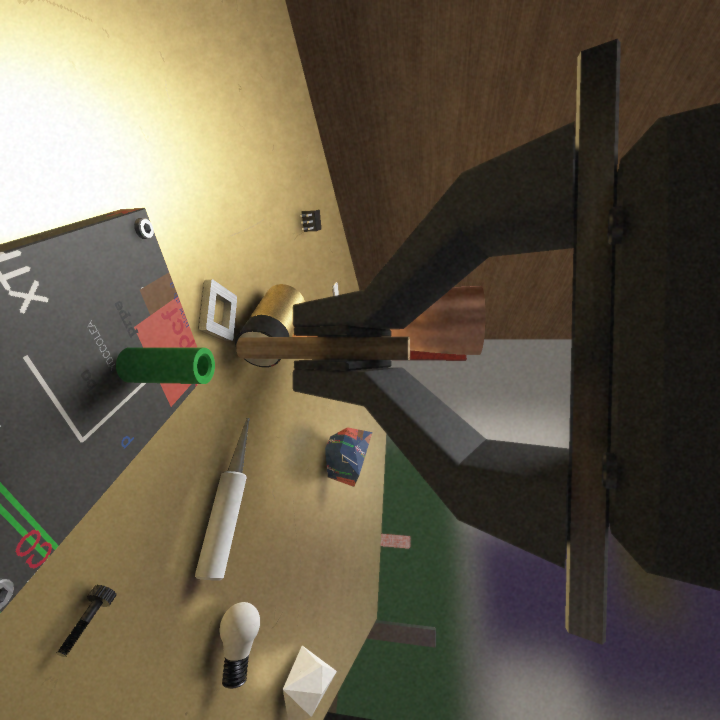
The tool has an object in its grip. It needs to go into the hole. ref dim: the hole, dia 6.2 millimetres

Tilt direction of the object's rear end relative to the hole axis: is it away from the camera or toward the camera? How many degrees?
toward, 3.5°
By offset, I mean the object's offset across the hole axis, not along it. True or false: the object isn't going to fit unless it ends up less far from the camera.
False
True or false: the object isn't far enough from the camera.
True
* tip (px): (242, 347)
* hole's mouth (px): (204, 365)
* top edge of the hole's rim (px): (204, 355)
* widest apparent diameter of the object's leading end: 21 px
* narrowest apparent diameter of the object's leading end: 11 px
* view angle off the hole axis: 57.4°
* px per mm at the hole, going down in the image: 3.3
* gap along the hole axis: 16.1 mm
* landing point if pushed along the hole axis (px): (189, 347)
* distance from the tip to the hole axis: 9.2 mm
